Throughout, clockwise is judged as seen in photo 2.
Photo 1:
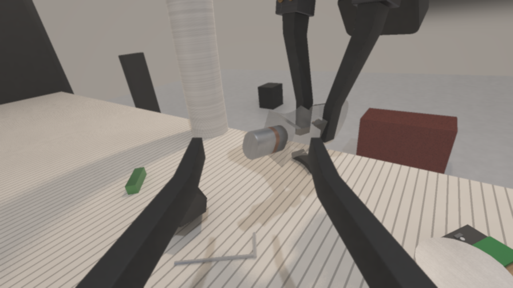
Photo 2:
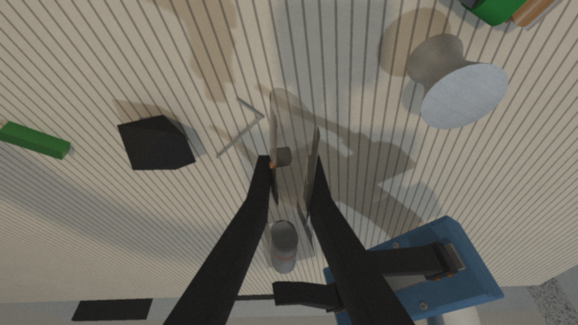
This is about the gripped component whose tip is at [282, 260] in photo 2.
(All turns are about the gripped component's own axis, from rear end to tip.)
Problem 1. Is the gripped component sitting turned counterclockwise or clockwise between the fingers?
Counterclockwise
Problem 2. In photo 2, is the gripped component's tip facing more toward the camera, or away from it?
Away
